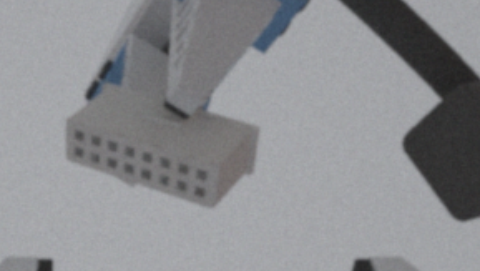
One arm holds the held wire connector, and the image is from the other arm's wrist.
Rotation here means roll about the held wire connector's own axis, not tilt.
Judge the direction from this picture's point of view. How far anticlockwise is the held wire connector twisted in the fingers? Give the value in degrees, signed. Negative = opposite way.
+29

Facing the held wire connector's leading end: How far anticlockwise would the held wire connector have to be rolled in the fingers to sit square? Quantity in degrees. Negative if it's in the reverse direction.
-29

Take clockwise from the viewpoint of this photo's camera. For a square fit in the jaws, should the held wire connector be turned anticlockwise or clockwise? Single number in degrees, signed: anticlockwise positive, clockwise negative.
-29

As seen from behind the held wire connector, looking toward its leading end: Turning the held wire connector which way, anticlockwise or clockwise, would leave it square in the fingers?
Anticlockwise
